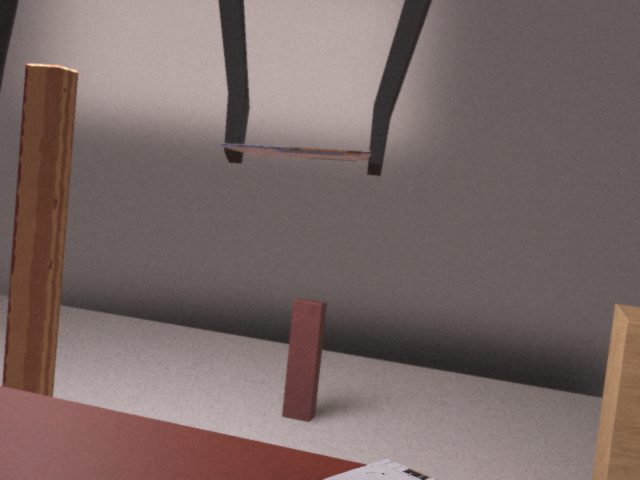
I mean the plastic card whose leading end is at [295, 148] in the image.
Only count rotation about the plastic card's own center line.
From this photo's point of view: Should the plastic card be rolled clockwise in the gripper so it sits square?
Yes
